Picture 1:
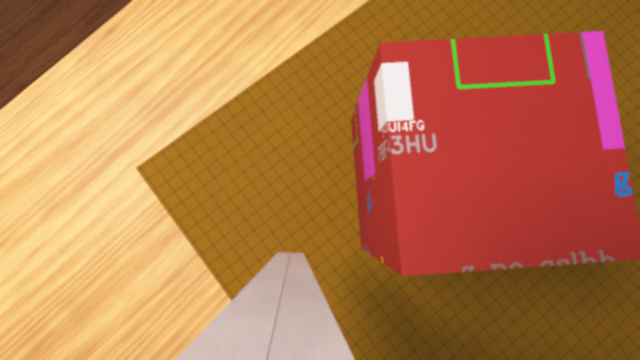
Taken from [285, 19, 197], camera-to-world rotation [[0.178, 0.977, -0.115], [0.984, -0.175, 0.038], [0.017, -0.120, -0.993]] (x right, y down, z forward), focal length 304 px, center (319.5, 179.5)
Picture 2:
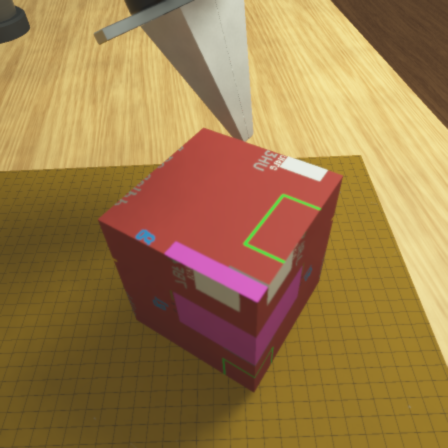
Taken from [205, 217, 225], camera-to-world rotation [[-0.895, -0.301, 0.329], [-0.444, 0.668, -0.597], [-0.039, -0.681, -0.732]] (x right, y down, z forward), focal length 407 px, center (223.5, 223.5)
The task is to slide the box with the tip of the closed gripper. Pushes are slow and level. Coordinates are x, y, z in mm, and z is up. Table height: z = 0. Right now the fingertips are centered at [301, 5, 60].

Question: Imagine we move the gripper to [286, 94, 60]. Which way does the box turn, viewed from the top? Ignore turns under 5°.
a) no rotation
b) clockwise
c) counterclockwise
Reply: c
